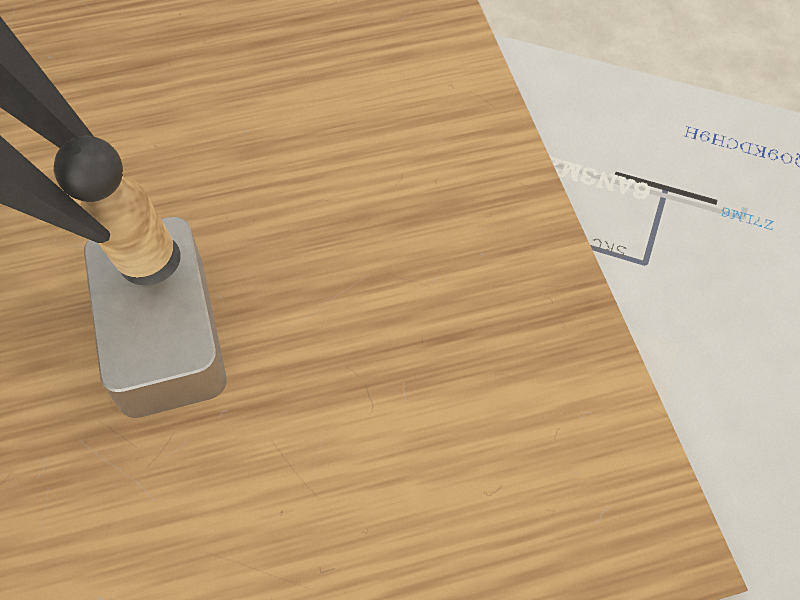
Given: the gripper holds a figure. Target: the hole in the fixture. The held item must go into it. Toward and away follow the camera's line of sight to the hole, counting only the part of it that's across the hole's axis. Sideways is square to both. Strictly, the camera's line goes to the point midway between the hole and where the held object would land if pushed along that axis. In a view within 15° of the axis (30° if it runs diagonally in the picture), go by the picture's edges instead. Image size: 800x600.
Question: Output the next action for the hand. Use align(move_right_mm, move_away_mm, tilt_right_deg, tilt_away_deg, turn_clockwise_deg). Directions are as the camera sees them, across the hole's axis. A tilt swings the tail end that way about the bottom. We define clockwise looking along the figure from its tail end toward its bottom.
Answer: align(1.0, 1.8, 5, 4, 0)
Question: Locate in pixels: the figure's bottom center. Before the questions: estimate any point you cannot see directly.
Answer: (142, 250)
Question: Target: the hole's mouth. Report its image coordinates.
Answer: (149, 259)
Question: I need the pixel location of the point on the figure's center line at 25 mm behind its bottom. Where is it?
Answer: (121, 218)
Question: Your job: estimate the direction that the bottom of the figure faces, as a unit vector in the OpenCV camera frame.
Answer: [0.05, 0.42, 0.91]
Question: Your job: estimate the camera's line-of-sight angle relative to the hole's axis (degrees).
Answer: 36
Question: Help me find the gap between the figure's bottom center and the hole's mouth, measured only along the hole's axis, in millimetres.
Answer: 10
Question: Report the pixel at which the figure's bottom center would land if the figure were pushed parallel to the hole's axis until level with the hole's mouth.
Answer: (148, 263)
